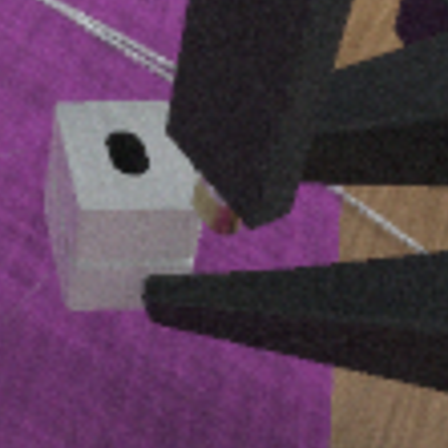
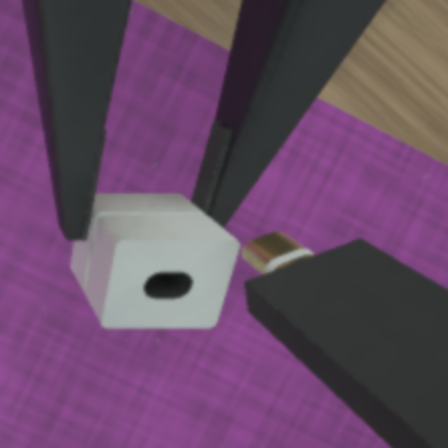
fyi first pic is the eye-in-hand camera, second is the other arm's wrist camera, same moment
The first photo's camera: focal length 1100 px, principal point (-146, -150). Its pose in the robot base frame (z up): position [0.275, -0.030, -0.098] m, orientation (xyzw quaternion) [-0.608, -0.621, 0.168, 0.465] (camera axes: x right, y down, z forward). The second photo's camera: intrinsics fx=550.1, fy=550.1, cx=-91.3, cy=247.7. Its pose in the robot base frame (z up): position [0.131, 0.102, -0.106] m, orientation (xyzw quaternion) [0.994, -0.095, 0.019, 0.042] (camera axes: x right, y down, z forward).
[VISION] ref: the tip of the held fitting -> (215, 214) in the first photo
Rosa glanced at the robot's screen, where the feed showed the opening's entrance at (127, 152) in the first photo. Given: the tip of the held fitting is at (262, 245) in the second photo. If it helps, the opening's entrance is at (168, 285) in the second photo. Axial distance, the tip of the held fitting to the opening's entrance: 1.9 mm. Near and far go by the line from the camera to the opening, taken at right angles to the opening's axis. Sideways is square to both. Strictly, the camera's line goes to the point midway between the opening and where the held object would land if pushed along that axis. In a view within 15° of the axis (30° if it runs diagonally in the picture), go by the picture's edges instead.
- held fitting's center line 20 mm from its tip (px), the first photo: (237, 120)
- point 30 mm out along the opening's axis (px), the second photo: (262, 399)
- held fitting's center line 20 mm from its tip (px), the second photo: (354, 314)
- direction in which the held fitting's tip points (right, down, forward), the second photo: [-0.09, -0.49, 0.87]
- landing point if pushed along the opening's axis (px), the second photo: (256, 240)
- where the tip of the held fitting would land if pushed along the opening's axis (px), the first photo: (213, 223)
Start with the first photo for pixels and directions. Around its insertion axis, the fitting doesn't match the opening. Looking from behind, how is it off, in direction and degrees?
Counter-clockwise by 23°
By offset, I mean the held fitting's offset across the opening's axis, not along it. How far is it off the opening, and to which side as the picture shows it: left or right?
13.7 mm to the right
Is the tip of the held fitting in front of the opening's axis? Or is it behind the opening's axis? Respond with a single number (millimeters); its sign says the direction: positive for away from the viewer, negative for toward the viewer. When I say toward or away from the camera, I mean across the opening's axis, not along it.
-9.0
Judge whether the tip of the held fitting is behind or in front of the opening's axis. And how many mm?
in front, 9.0 mm
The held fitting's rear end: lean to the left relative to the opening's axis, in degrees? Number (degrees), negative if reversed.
+1
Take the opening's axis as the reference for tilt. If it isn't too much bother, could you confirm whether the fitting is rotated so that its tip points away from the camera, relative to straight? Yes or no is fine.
Yes
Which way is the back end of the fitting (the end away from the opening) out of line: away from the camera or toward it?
Toward it
